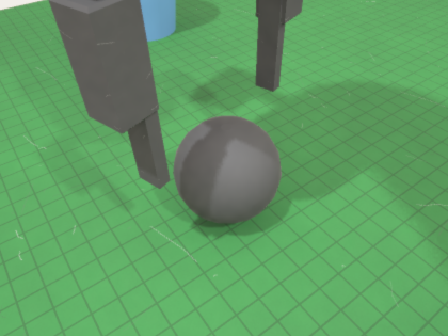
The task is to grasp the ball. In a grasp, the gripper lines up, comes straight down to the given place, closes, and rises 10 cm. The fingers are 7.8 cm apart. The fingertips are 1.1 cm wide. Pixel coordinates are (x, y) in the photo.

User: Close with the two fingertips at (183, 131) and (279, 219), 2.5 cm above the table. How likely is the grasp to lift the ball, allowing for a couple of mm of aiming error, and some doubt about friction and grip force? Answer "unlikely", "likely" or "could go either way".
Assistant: likely
